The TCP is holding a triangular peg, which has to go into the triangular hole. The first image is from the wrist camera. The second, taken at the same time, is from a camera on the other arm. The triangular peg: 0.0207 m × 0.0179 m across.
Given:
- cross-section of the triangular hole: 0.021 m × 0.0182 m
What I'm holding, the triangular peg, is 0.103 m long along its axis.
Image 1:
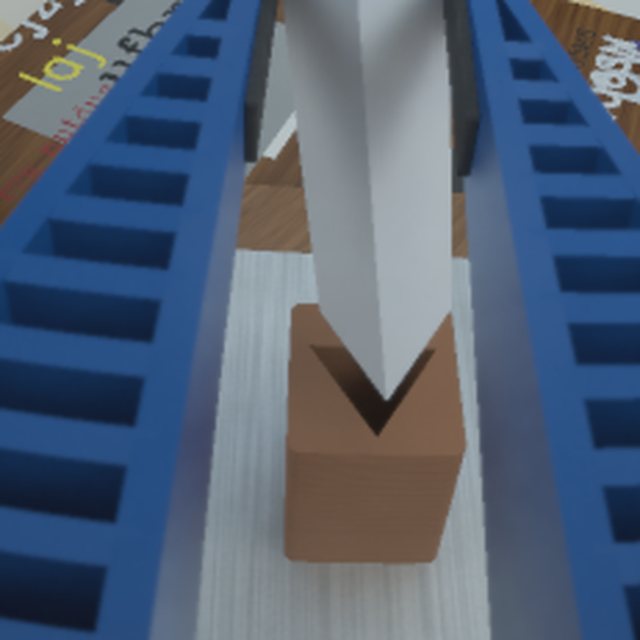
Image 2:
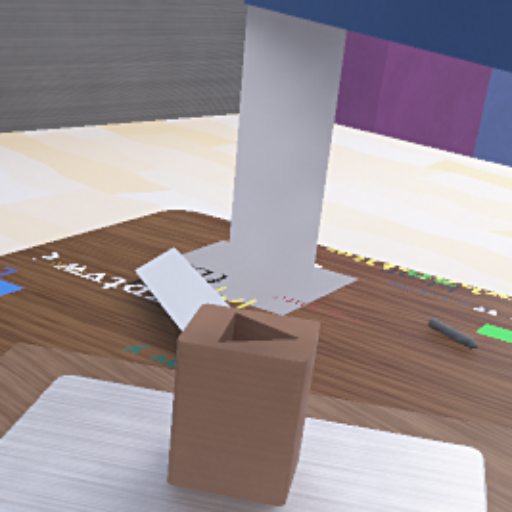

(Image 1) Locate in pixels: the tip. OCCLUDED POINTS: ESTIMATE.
(386, 338)

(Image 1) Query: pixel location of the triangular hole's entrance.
(374, 376)

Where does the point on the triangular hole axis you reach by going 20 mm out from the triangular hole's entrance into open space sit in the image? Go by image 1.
(385, 299)

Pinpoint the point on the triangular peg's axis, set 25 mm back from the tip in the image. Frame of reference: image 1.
(378, 229)

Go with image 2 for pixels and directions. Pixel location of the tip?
(260, 285)

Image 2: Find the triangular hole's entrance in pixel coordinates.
(251, 330)

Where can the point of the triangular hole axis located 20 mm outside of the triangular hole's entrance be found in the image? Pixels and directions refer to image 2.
(261, 249)

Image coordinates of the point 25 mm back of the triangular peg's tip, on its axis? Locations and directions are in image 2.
(271, 181)

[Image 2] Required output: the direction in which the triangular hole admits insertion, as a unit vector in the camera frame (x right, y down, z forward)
[-0.07, 0.86, 0.50]

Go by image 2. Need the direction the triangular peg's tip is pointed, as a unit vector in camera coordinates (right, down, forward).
[-0.04, 0.80, 0.60]

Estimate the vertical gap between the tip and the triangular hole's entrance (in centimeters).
1.11

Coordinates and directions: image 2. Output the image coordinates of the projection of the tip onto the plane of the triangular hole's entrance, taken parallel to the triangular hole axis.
(255, 330)

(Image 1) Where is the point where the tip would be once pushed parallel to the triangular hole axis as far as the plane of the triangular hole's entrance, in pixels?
(380, 380)

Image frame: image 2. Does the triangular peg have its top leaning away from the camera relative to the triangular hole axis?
No

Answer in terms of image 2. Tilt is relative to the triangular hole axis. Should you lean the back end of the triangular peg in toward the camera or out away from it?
away

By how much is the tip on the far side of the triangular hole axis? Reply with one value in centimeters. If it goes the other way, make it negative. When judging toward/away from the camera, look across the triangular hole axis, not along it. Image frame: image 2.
0.08

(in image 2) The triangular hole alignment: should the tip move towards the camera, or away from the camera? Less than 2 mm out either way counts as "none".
none

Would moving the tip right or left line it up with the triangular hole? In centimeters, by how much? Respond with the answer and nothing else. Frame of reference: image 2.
0.08 cm left

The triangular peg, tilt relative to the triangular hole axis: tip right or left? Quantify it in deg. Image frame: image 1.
7.2° right

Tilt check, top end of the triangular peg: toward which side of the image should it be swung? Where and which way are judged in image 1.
Right
